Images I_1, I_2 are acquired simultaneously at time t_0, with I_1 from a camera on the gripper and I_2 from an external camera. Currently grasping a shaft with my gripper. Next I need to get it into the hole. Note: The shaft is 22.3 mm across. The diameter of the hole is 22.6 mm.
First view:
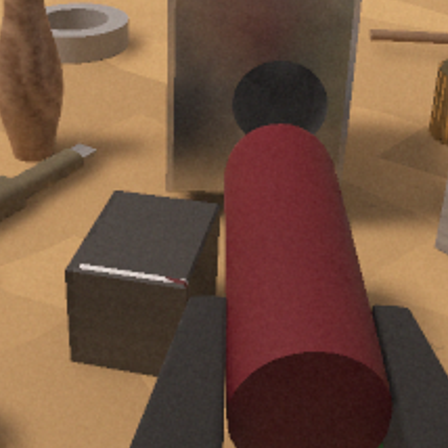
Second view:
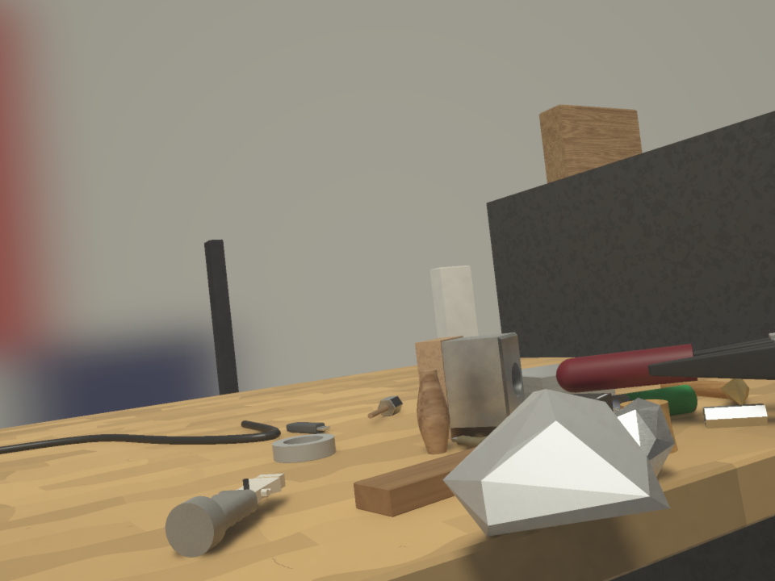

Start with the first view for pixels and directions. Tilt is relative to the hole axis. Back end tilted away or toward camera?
toward
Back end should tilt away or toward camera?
away
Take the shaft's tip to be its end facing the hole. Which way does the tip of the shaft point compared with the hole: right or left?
Left
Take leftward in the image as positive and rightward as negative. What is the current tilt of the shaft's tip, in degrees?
2°
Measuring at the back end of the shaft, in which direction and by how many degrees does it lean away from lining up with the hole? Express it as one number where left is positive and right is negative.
-2°
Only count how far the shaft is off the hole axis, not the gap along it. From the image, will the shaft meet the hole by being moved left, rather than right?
No
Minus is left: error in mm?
-1.8 mm
